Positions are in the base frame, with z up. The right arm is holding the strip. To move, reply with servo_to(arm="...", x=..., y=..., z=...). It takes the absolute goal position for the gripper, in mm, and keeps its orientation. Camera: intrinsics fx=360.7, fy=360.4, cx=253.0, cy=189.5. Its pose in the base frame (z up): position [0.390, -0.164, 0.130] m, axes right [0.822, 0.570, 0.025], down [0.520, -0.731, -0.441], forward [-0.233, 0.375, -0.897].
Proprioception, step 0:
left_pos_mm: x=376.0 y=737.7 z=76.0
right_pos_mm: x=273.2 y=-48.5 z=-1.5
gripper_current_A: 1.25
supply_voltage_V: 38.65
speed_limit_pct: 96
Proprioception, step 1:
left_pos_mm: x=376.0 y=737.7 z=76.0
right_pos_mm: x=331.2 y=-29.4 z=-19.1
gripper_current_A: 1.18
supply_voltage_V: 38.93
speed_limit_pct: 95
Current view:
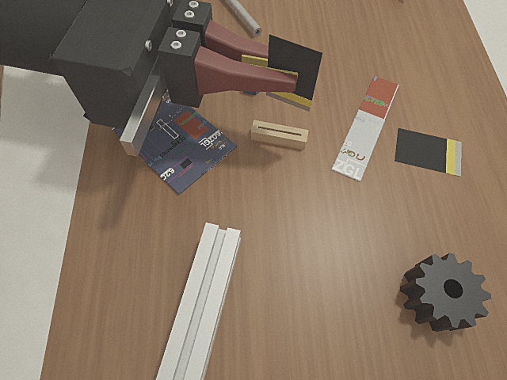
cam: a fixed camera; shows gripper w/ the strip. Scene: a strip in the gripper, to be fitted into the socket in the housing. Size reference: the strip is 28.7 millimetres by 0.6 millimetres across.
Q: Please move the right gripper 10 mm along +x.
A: servo_to(arm="right", x=341.2, y=-29.4, z=-19.1)

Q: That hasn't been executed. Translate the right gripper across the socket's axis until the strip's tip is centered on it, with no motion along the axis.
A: servo_to(arm="right", x=329.2, y=-30.1, z=-19.1)

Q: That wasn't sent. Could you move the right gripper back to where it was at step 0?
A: servo_to(arm="right", x=273.2, y=-48.5, z=-1.5)

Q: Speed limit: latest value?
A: 95%
